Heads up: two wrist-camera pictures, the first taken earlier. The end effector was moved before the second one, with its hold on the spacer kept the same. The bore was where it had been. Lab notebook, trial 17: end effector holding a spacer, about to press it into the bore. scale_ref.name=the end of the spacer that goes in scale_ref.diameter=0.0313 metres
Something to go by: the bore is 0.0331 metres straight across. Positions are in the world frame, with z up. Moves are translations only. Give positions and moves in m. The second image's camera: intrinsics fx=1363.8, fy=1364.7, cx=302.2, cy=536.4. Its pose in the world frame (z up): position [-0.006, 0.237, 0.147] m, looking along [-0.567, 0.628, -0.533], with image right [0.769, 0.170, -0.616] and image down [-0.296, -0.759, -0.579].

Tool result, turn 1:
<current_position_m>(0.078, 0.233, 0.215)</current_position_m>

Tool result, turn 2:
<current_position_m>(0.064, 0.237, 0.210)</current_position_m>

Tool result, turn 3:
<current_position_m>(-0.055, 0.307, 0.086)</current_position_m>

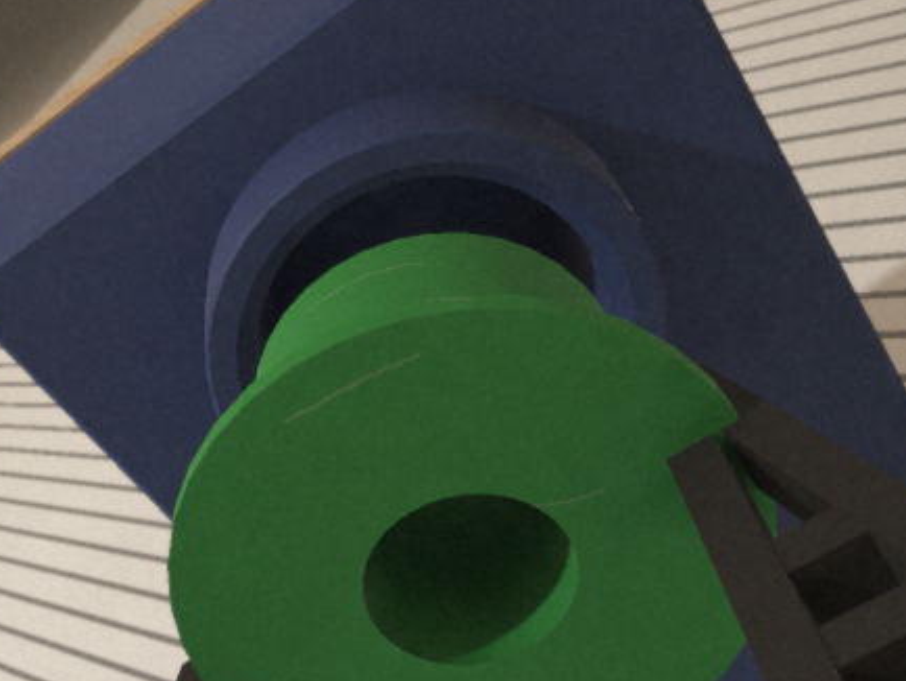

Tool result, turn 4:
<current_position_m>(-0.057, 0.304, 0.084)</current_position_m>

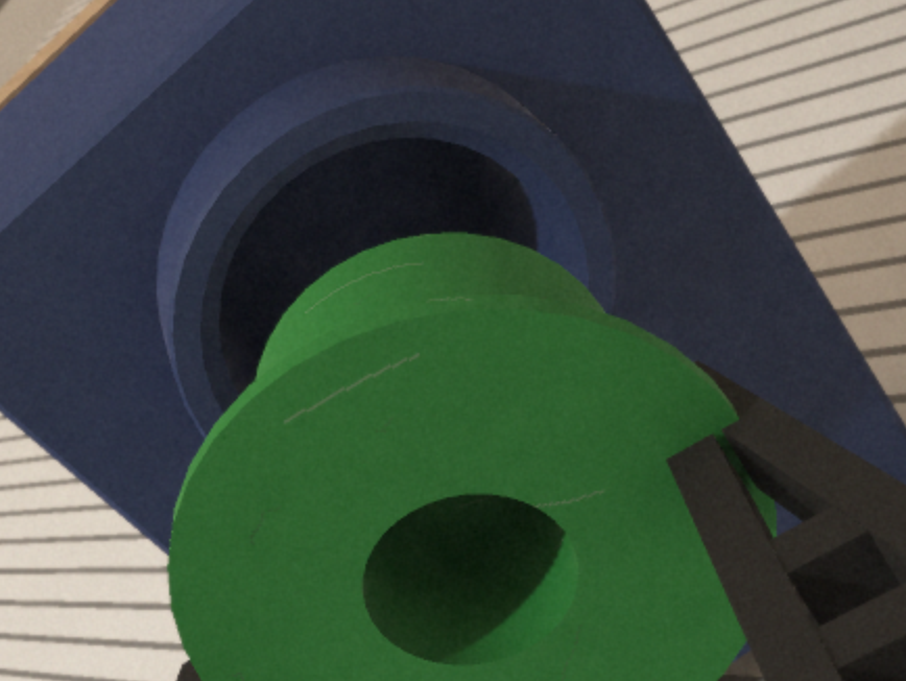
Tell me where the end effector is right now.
(-0.057, 0.304, 0.084)
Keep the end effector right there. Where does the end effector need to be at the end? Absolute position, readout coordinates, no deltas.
(-0.057, 0.304, 0.084)
